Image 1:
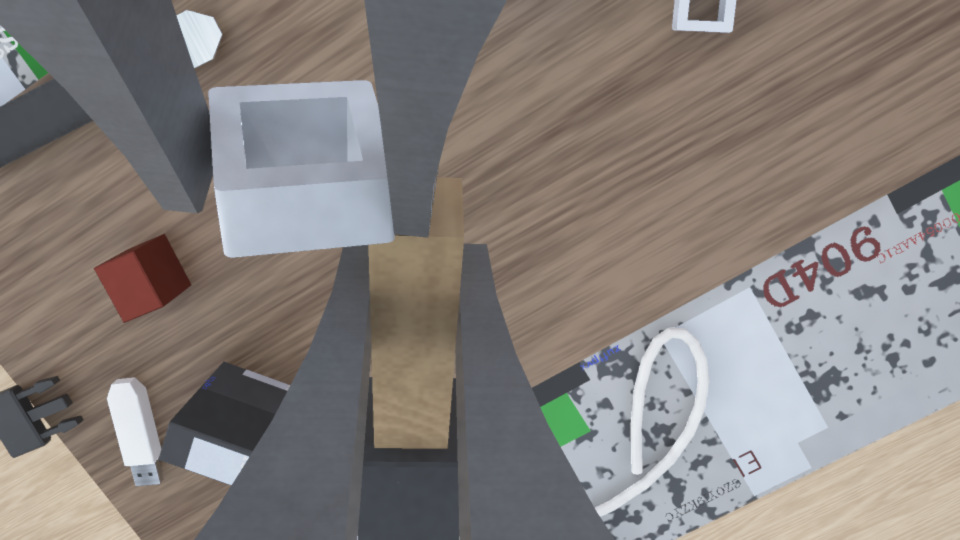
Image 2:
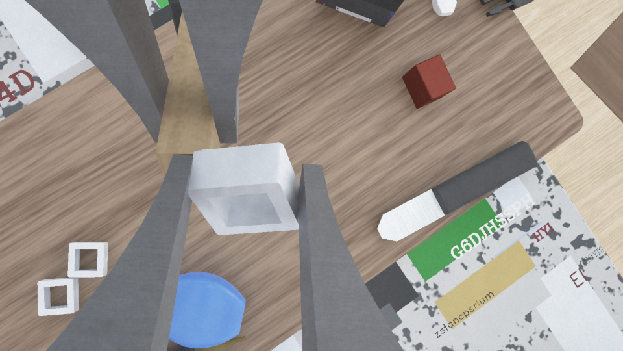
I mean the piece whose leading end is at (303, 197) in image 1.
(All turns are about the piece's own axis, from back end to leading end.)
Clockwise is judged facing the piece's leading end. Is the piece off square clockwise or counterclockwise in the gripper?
Clockwise

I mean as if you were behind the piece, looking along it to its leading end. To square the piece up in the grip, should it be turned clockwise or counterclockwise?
Clockwise

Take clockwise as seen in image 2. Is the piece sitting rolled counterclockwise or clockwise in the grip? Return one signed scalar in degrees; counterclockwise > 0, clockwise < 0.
19.1

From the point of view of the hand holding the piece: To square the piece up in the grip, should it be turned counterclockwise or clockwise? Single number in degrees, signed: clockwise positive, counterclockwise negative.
19.1
